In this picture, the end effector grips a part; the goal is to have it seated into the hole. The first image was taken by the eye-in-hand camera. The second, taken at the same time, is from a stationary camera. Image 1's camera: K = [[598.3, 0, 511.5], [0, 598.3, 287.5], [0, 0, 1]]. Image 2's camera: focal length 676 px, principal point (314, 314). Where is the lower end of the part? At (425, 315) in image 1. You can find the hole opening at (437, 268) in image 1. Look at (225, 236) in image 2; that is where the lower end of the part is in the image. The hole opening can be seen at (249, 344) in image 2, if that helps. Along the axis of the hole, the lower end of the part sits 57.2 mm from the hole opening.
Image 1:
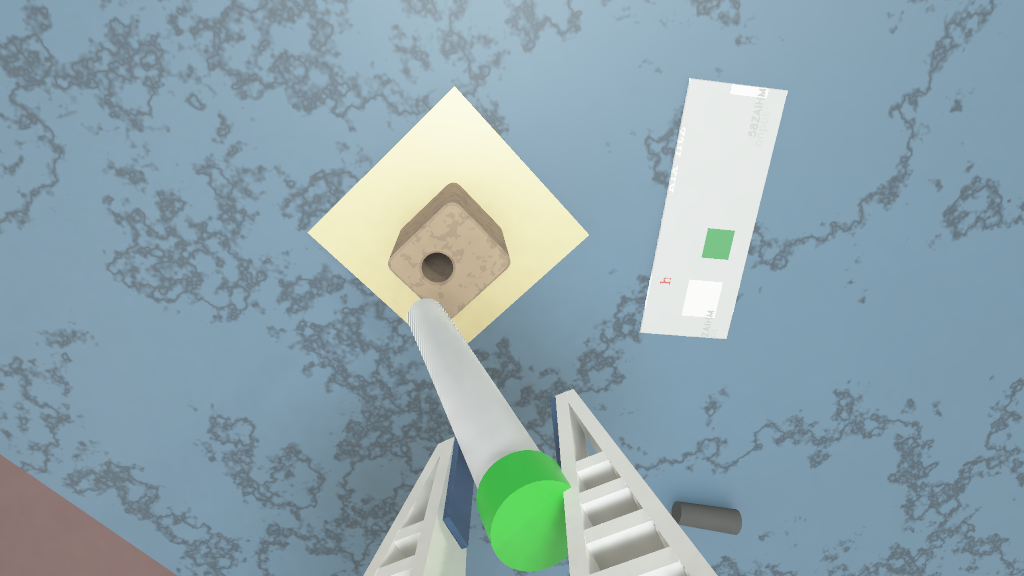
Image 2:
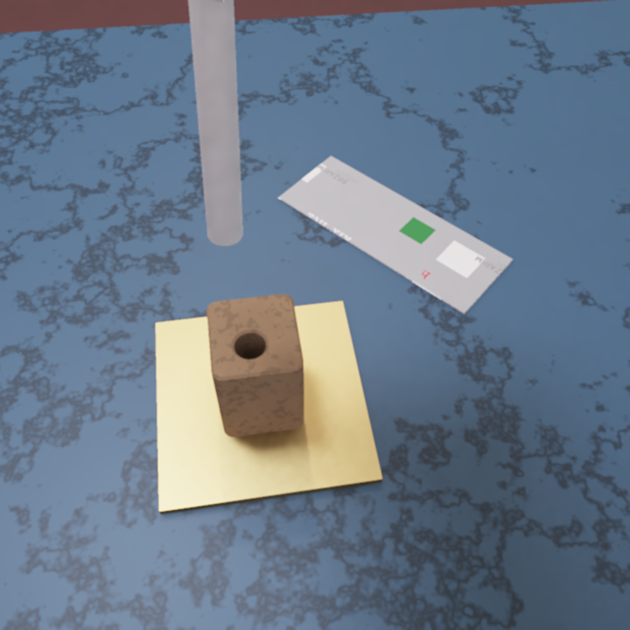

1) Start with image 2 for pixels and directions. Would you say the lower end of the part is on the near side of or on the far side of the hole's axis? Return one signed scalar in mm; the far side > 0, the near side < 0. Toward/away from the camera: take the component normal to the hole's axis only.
+2
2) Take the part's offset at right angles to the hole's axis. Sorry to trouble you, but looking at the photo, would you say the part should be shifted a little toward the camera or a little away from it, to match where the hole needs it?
toward
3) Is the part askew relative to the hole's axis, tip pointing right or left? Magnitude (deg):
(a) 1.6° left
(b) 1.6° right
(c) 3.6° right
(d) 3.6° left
d
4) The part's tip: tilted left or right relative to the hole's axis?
left
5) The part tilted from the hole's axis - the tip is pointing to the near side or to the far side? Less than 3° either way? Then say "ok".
near side
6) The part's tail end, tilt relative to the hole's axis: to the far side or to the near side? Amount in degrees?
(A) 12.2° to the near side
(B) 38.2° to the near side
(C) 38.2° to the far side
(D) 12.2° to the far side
D
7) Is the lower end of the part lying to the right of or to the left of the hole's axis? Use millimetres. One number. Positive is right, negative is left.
-3
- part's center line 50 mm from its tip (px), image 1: (460, 379)
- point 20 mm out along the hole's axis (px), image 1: (435, 285)
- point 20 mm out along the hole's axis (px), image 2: (246, 312)
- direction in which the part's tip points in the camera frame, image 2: [-0.04, 0.75, 0.66]
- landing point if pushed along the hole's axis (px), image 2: (240, 342)
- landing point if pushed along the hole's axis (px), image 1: (433, 259)
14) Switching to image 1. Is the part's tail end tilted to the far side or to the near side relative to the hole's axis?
near side
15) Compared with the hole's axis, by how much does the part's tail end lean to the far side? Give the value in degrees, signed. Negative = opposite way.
-7.6
